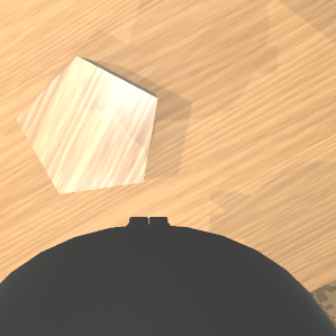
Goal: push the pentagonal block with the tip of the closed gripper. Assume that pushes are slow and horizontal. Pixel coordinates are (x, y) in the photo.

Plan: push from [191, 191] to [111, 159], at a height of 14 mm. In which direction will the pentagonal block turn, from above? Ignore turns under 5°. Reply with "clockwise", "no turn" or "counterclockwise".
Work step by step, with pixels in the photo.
In the photo, it goes mostly left.
The center of mass is at [96, 125].
The push's line passes below the center of mass.
Pushing left, below the center of mass, turns it clockwise.
Answer: clockwise
